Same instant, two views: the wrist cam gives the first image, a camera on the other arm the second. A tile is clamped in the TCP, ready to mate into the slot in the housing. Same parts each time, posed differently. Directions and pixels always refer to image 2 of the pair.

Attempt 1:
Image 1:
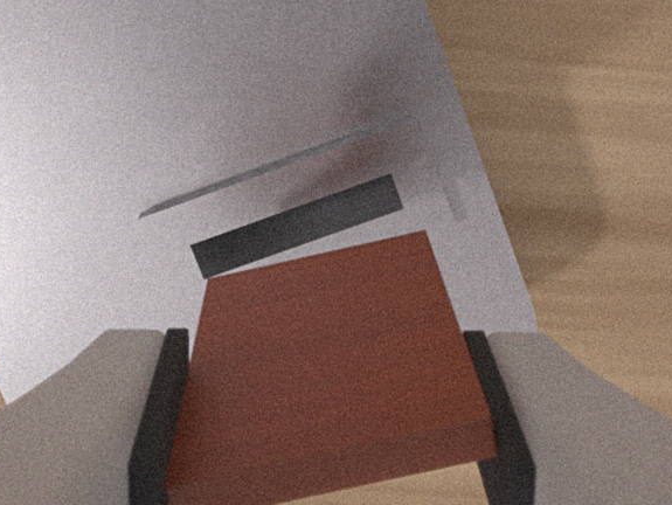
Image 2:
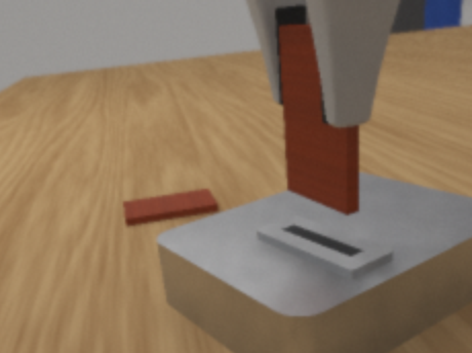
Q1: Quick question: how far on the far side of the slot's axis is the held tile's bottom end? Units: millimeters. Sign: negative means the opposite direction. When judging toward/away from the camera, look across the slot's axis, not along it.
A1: -2.7

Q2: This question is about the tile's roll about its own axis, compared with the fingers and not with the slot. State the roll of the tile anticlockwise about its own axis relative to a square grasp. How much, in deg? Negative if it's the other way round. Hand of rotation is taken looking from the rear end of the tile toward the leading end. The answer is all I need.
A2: 14

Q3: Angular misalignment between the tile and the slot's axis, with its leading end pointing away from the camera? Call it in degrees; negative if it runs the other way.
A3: 0
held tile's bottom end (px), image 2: (320, 200)

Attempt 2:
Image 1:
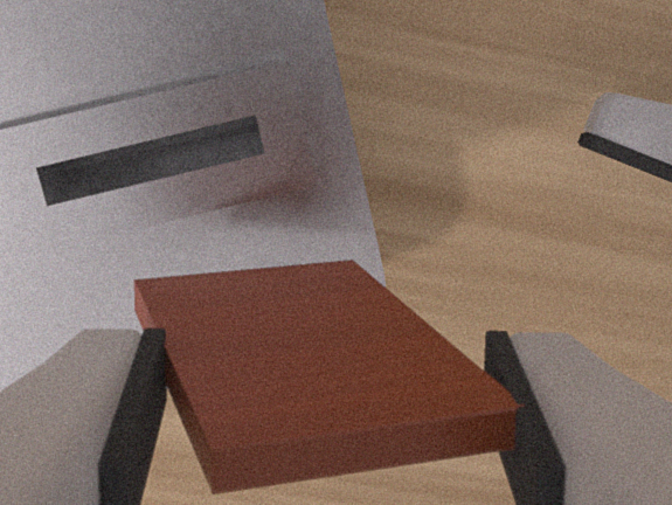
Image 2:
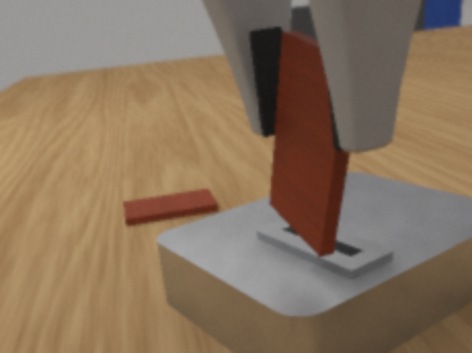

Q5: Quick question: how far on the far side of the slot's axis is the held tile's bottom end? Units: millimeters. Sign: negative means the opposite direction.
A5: -14.9

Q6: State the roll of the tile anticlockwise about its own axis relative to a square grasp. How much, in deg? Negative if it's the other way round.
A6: 1

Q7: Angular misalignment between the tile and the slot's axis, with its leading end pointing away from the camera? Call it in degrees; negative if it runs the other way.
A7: 9
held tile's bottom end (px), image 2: (299, 228)

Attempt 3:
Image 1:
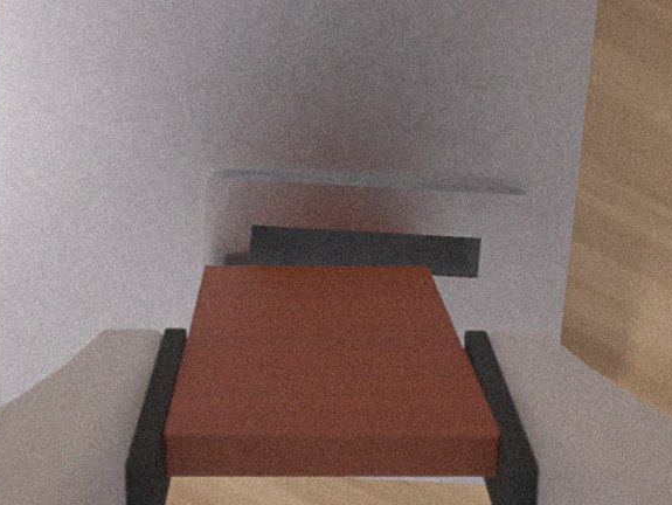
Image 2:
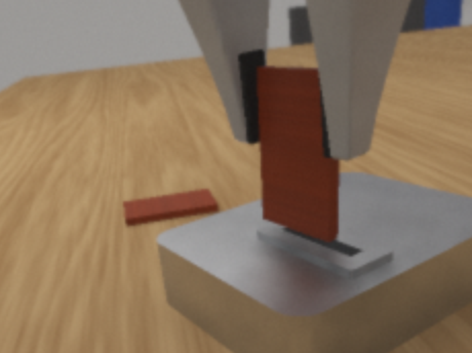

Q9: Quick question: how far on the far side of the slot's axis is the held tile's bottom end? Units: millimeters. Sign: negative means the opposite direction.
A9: 2.1

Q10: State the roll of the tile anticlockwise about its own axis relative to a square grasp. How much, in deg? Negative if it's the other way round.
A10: 0

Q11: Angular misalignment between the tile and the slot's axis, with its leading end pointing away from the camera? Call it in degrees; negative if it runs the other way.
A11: -1
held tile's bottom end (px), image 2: (298, 228)

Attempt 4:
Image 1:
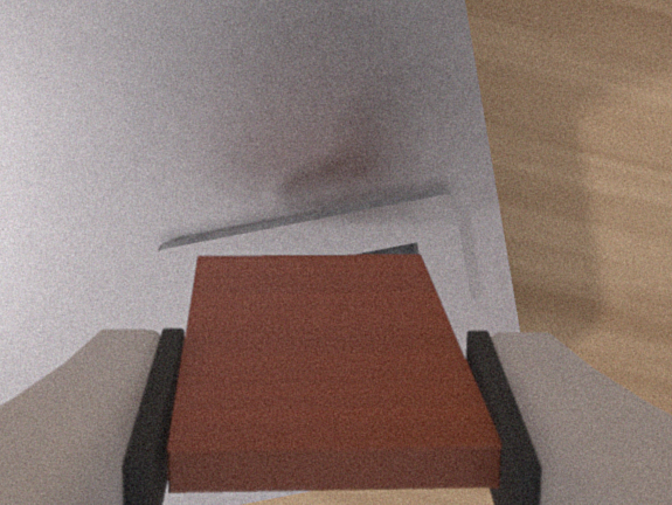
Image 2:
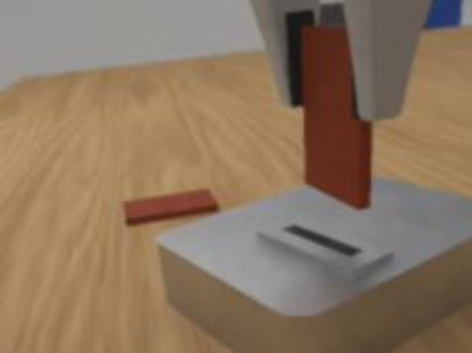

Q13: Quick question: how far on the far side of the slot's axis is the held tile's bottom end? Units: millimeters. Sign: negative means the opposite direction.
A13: 3.9

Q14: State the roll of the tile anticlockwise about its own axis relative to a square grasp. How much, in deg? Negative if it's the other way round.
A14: 0

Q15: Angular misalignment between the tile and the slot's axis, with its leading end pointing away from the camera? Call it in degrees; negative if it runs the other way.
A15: 1
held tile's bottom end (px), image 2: (335, 195)
